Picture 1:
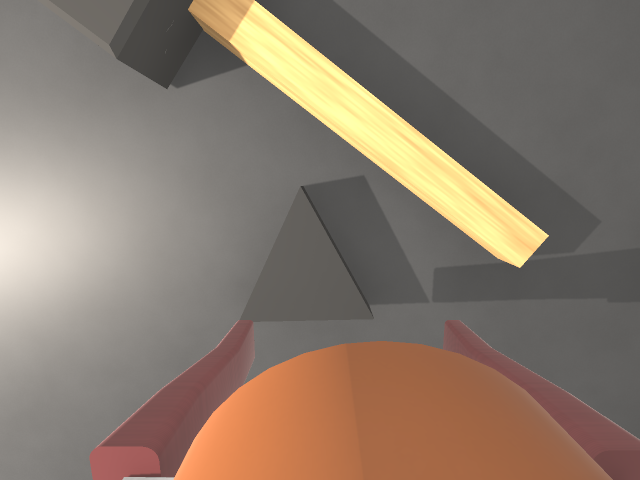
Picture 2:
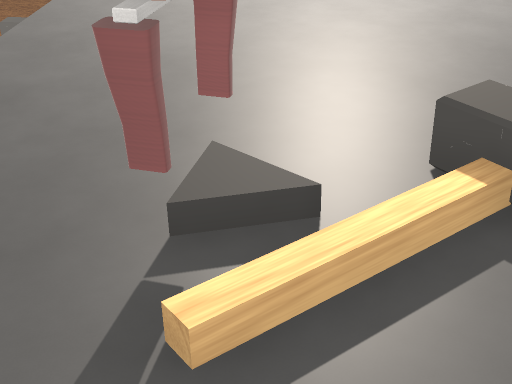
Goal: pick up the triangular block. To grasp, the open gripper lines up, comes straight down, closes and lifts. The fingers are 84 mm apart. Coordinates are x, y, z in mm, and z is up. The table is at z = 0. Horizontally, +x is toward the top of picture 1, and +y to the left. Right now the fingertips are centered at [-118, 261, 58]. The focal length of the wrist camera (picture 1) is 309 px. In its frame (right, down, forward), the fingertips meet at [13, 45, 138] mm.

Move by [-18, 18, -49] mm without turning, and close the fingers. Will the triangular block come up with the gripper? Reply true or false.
false

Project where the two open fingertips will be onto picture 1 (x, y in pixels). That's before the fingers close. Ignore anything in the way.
[243, 327] and [380, 327]
